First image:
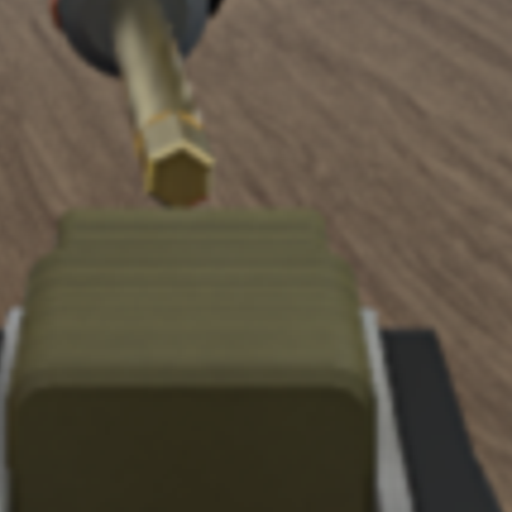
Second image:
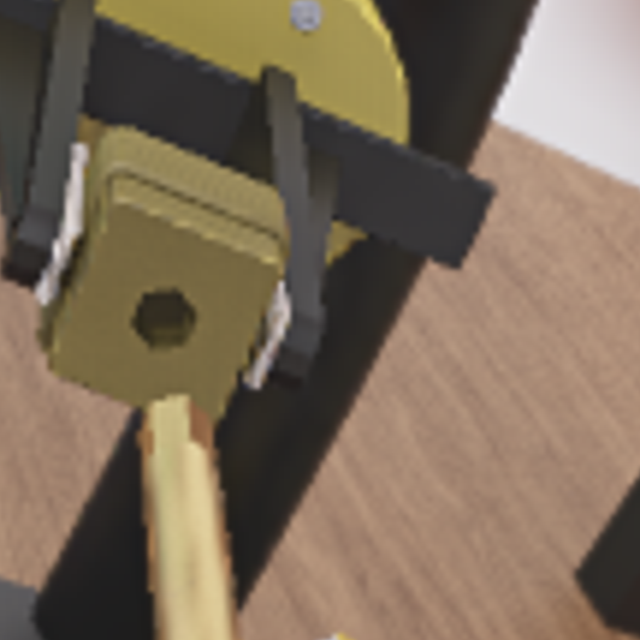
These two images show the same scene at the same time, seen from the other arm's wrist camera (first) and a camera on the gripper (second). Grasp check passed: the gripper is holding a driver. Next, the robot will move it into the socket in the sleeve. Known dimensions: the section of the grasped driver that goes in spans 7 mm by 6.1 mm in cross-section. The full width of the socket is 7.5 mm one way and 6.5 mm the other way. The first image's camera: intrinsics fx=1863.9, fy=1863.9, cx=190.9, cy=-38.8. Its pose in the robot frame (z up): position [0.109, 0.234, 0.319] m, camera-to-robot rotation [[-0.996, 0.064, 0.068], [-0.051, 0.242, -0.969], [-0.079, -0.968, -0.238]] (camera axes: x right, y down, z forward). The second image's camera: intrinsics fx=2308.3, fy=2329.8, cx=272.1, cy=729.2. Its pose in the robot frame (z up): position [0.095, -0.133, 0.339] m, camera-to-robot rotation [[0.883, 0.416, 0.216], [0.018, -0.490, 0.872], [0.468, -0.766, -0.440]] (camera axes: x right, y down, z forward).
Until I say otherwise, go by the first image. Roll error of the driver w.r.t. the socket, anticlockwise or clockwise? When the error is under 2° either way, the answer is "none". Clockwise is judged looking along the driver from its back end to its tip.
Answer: Anticlockwise

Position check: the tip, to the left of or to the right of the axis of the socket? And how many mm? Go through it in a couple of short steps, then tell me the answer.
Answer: Tip at (180, 178), socket at (191, 330)
Gap along the axis ≈ 29.6 mm
Pushed straight in, it lands at (177, 339)
Its miss has a component of 13.4 px to the left
Scale that way ≈ 13.17 px/mm
Offset = 13.4 / 13.17 = 1.0 mm
Answer: 1.0 mm left

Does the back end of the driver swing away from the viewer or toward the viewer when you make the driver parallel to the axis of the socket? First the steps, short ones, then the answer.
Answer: Tip at (180, 178)
50 mm back along its center line: (145, 49)
If it were straight, that would be at (182, 1)
The difference has a component of 47.3 px away from the viewer
At about 8.05 px/mm, that's 47.3 / 8.05 = 5.9 mm
Its back end leans asin(5.9 / 50) = 7° that way, so its tip points toward the viewer
Answer: Toward

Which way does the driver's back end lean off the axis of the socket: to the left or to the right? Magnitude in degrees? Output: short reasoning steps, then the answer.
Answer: Tip at (180, 178)
50 mm back along its center line: (145, 49)
If it were straight, that would be at (182, 1)
The difference has a component of 36.8 px to the left
At about 8.54 px/mm, that's 36.8 / 8.54 = 4.3 mm
Its back end leans asin(4.3 / 50) = 5° that way, so its tip points to the right
Answer: 5° left
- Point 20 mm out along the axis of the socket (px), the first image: (191, 216)
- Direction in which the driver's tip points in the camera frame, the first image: [0.09, 0.19, -0.98]
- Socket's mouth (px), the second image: (164, 319)
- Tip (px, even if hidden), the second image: (175, 424)
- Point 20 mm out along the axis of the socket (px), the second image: (166, 380)
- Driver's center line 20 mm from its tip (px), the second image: (186, 531)
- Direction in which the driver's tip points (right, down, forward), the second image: [-0.09, -0.58, 0.81]
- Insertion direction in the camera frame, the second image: [-0.05, -0.46, 0.89]
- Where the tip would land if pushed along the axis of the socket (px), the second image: (170, 330)

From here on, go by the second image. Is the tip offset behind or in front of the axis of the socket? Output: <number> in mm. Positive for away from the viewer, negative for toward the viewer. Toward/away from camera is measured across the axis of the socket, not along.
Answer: 1.1

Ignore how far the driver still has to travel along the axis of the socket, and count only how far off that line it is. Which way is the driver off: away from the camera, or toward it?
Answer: away

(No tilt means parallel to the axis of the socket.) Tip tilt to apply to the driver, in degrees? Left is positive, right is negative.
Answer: -2°
